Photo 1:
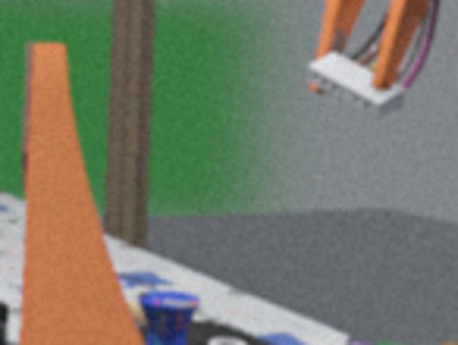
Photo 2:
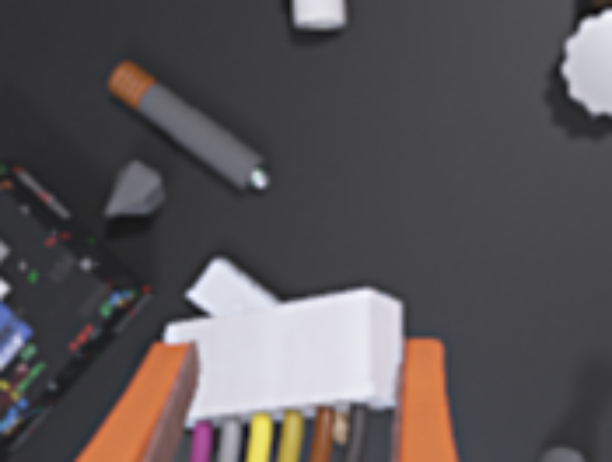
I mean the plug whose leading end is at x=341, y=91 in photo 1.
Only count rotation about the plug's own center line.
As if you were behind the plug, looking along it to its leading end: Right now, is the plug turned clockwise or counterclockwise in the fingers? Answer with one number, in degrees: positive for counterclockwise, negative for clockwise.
29
